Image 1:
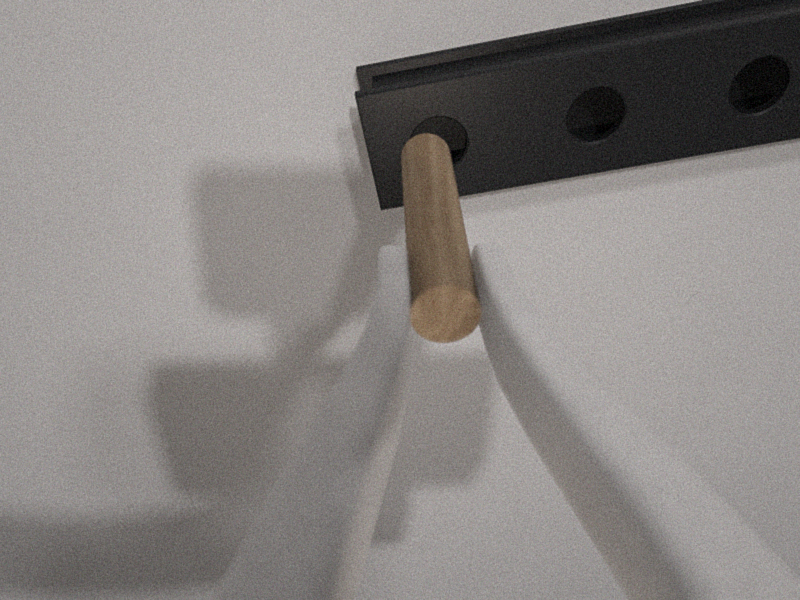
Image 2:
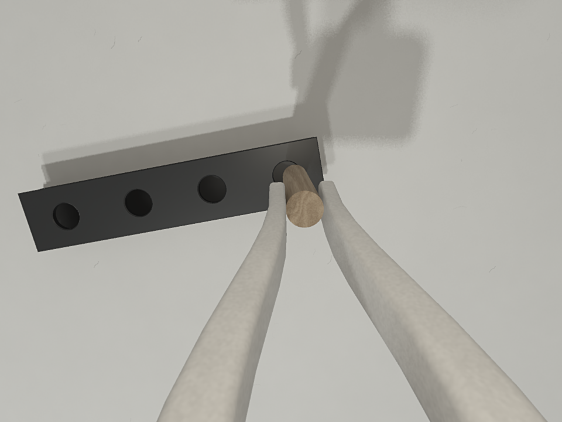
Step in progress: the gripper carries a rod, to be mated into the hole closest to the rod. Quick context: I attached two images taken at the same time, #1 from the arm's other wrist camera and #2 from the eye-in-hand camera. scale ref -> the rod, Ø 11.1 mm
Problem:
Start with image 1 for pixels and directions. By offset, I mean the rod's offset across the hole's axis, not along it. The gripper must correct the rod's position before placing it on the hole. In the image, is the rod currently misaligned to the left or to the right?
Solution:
To the left

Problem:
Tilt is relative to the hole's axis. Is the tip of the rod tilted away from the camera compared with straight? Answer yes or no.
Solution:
yes

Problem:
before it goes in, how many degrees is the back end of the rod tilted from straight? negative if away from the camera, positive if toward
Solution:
+3°

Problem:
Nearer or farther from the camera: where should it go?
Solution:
farther
